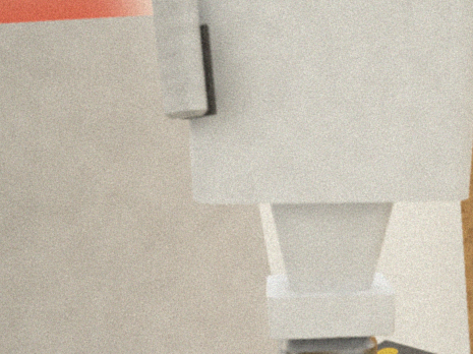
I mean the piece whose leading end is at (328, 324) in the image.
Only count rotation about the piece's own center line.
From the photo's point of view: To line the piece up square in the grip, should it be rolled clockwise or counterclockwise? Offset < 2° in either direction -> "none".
Counterclockwise
